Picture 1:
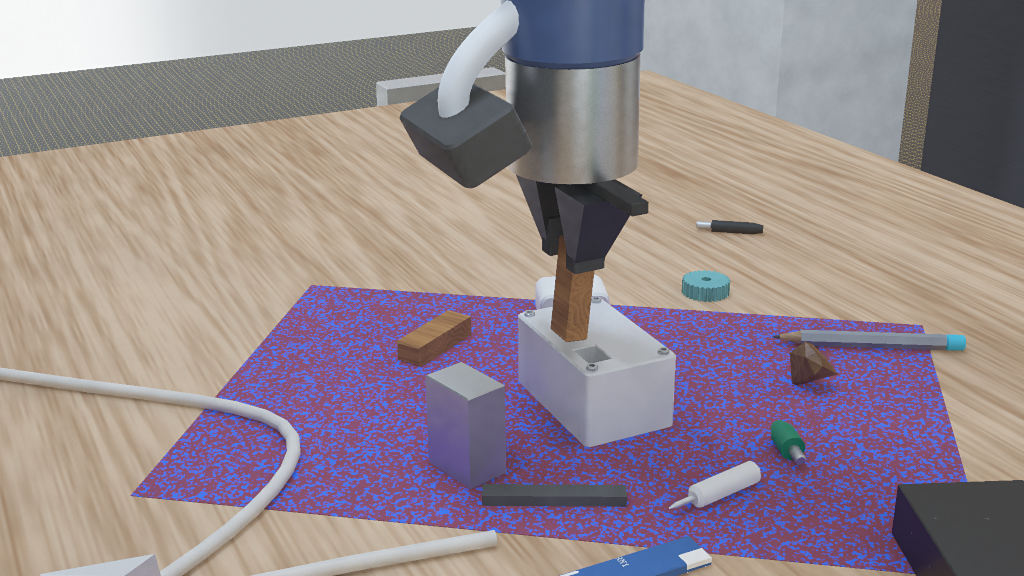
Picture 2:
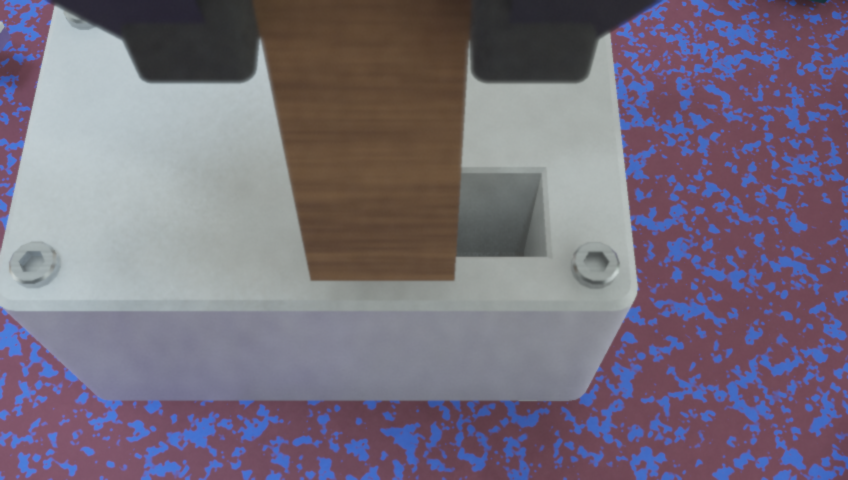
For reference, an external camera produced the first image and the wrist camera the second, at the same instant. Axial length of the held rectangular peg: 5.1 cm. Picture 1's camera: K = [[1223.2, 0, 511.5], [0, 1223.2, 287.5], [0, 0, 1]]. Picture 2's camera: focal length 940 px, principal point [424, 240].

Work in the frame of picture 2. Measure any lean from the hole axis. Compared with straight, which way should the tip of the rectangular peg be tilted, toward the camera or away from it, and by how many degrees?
Away from the camera, 5.6°
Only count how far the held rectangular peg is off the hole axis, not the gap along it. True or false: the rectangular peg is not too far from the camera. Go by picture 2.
True
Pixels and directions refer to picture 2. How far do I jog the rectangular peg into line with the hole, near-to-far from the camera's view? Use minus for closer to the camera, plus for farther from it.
+8 mm
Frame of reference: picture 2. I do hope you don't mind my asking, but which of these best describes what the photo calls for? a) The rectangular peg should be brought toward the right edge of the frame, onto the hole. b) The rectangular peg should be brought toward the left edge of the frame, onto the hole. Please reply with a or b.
a
